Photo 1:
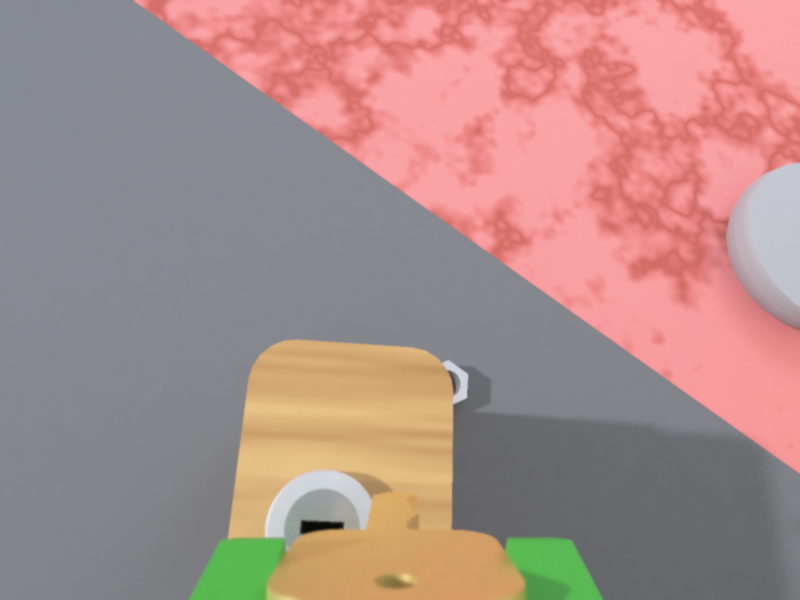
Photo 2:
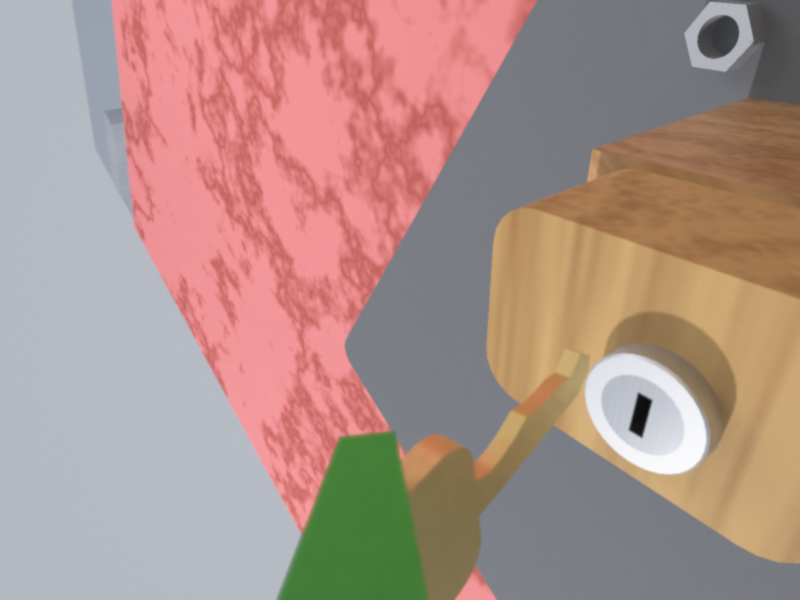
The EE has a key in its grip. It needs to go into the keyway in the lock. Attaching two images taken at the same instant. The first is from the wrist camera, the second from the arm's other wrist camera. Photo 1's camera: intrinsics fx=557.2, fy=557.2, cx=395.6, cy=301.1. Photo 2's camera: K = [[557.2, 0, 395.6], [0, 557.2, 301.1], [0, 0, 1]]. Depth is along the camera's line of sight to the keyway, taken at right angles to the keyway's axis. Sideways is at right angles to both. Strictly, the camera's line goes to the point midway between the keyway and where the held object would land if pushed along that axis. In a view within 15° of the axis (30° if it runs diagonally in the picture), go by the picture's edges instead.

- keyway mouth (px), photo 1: (322, 528)
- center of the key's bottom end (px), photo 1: (396, 498)
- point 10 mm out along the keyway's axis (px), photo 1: (321, 532)
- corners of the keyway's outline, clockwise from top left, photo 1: (300, 520), (344, 521), (343, 536), (299, 534)
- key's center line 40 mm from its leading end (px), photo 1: (396, 576)
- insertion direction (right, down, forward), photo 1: [-0.11, 0.31, 0.94]
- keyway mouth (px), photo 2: (640, 415)
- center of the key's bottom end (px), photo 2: (582, 359)
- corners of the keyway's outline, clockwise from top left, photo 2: (638, 391), (653, 399), (642, 438), (628, 430)
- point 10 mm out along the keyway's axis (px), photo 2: (602, 446)
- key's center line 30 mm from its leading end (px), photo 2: (455, 506)
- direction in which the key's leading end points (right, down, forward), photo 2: [0.66, -0.48, 0.58]
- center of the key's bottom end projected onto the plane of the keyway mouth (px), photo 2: (620, 334)
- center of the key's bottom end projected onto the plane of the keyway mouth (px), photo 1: (390, 497)
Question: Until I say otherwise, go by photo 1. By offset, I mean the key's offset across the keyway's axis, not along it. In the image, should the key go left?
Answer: Yes
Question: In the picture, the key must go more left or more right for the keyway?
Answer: More left
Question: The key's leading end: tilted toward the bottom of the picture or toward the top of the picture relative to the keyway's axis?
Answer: up
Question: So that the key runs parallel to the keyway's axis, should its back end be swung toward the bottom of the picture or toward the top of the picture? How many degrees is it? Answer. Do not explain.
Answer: up, 9°
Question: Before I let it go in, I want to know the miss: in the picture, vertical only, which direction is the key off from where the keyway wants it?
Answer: Up
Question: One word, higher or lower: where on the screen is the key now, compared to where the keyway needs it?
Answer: higher
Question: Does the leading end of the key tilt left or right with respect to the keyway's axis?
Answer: right
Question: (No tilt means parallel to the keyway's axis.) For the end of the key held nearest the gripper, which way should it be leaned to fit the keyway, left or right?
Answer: right
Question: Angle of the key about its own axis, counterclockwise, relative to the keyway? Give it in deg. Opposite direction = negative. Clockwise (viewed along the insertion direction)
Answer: 3
